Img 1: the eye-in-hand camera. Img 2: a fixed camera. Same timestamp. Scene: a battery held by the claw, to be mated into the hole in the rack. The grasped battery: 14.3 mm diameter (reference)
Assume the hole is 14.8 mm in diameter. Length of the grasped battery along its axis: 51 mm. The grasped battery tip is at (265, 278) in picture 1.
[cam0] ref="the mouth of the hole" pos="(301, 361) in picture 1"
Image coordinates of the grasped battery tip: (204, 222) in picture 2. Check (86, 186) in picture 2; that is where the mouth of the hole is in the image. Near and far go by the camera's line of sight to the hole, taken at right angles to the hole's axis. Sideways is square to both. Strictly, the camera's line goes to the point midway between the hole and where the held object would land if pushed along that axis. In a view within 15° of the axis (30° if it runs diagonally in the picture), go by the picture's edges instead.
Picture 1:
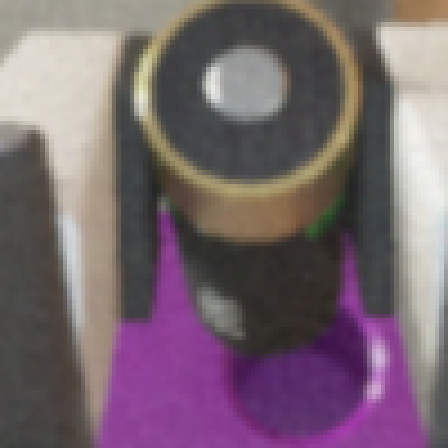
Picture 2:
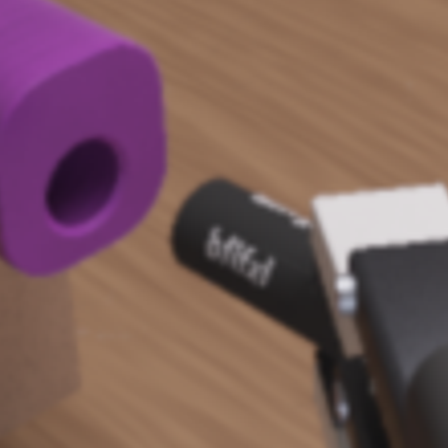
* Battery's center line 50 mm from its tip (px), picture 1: (248, 88)
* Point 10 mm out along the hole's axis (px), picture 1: (302, 339)

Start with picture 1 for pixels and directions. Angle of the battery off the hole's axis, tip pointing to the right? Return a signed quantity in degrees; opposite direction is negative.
0.7

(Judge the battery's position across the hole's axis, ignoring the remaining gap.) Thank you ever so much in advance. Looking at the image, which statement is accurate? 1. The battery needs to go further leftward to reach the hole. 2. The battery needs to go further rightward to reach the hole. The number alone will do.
2
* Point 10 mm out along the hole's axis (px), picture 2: (129, 211)
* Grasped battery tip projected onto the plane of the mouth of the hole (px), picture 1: (268, 337)

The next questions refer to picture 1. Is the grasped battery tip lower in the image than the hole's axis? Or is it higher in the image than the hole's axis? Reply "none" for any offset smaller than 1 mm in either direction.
Higher
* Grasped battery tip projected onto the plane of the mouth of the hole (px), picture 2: (97, 161)

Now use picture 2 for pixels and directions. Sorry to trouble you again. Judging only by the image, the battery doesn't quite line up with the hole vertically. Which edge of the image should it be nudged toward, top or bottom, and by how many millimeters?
Bottom, 4.1 mm

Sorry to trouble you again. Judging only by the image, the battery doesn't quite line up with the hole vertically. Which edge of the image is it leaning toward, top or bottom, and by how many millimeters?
Top, 4.1 mm
